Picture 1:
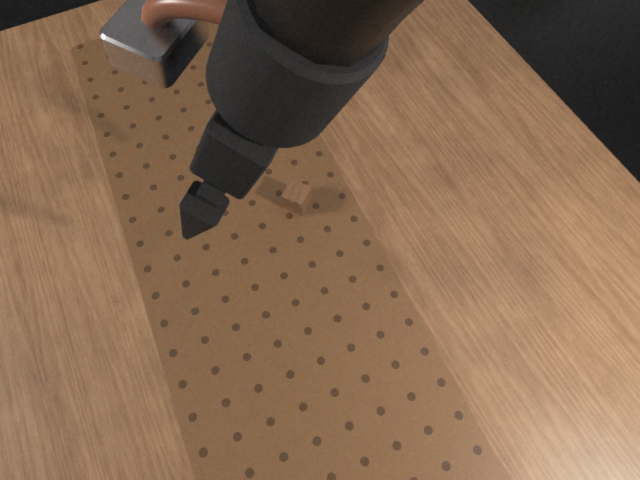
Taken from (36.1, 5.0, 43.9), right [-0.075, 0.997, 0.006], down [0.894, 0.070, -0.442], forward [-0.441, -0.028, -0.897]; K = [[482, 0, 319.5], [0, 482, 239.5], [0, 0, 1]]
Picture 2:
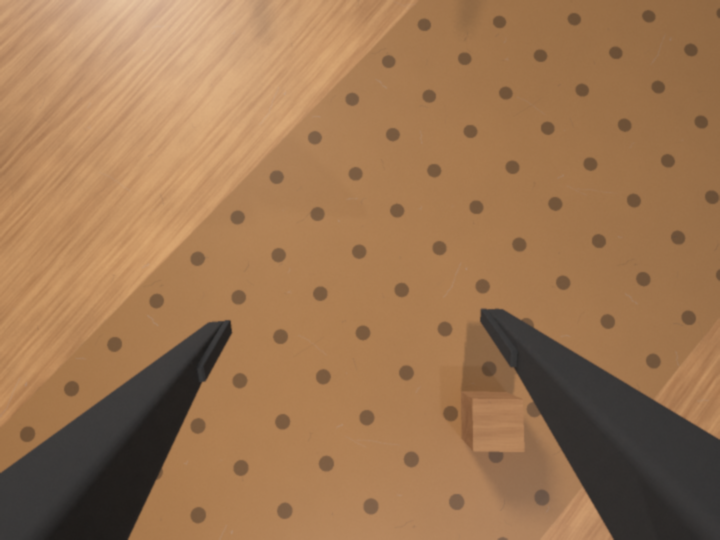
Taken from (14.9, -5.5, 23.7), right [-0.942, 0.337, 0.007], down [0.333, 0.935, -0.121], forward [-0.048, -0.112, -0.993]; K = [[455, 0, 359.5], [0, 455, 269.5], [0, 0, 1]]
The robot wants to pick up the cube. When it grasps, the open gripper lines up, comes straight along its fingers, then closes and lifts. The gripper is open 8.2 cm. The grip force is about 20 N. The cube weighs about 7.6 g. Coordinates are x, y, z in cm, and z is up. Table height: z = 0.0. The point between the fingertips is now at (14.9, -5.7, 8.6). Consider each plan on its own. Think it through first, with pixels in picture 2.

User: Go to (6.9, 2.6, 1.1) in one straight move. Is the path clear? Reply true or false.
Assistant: Path of the gripper's tip: (356, 320) to (569, 428)
Height above the table: 8.6 cm to 1.1 cm
After 12.5 cm, a finger hits the cube at (473, 439).
Answer: false

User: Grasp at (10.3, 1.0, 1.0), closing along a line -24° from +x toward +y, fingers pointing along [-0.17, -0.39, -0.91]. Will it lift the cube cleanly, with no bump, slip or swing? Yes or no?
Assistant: Open fingertips: (408, 414) and (576, 426)
Their height above the table: 1.0 cm
Way in: clear.
The fingers overlap it by 1.6 cm from their tips.
Width at the pads: 2.3 cm
Once gripped, the pads press on it head-on.
Weight: about 7.6 g
Center of mass: (490, 419)
The pads can hold that.
Answer: Yes

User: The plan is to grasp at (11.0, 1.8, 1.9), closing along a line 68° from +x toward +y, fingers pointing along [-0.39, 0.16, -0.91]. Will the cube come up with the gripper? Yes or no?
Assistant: Open fingertips: (489, 539) and (491, 355)
Their height above the table: 1.9 cm
Way in: clear.
The fingers overlap it by 0.6 cm from their tips.
Width at the pads: 2.3 cm
Once gripped, the pads press on it head-on.
Weight: about 7.6 g
Center of mass: (490, 419)
The pads can hold that.
Answer: Yes

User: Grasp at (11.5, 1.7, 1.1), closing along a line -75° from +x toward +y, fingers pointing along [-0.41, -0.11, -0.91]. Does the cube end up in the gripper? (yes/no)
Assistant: Open fingertips: (425, 371) and (525, 517)
Their height above the table: 1.1 cm
Way in: clear.
The fingers overlap it by 1.2 cm from their tips.
They only catch its edge, so the first finger pushes it aside.
Answer: no

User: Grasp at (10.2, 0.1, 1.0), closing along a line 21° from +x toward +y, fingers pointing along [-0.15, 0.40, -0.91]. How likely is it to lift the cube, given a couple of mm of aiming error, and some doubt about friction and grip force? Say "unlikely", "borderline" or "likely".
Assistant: Open fingertips: (424, 458) and (548, 346)
Their height above the table: 1.0 cm
Way in: clear.
The fingers overlap it by 1.6 cm from their tips.
They meet a corner or a slope.
That's too steep for friction to hold.
Answer: unlikely
